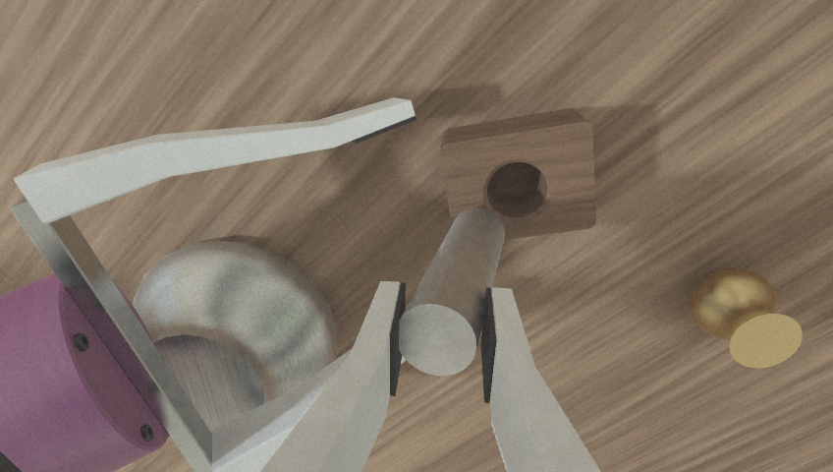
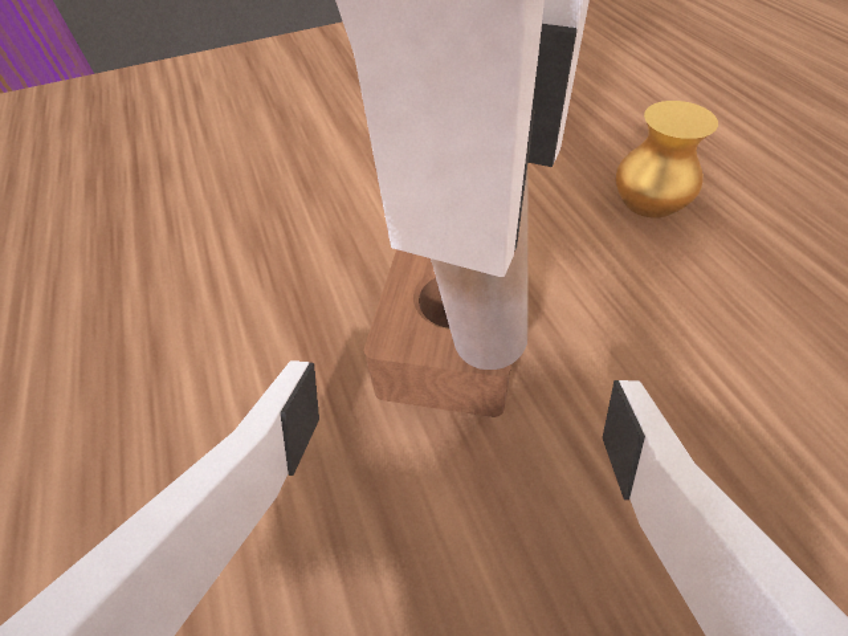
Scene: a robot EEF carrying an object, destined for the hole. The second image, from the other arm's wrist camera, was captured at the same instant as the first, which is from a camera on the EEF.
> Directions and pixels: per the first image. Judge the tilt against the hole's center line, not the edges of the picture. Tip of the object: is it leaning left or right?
Right.
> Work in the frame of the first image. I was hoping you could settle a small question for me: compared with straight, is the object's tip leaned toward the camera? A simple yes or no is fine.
No
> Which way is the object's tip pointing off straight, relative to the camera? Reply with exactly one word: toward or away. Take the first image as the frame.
away
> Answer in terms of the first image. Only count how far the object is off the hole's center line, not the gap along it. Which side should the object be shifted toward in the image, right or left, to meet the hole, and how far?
Right, 15.6 mm
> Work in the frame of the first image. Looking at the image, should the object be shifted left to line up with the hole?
No
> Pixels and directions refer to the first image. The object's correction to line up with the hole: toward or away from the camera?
Toward
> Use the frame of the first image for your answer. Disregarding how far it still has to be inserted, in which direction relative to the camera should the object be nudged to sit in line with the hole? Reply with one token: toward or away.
toward
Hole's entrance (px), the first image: (517, 192)
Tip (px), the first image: (477, 233)
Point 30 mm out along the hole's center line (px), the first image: (528, 228)
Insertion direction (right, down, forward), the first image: [0.08, -0.43, 0.90]
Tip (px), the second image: (490, 336)
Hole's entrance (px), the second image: (455, 296)
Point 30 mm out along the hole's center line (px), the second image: (454, 211)
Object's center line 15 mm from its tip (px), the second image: (486, 305)
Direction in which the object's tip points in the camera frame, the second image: [0.16, 0.49, 0.86]
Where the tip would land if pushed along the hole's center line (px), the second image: (489, 345)
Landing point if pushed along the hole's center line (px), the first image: (477, 228)
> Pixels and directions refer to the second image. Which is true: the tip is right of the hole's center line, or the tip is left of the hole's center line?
Right
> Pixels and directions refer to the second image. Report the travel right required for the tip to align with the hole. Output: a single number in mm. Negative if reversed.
-9.7
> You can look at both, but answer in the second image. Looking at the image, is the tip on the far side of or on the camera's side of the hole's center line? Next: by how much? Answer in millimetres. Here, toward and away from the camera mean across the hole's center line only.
16.3 mm to the camera's side
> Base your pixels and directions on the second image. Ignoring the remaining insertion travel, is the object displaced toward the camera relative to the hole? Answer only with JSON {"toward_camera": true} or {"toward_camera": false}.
{"toward_camera": true}
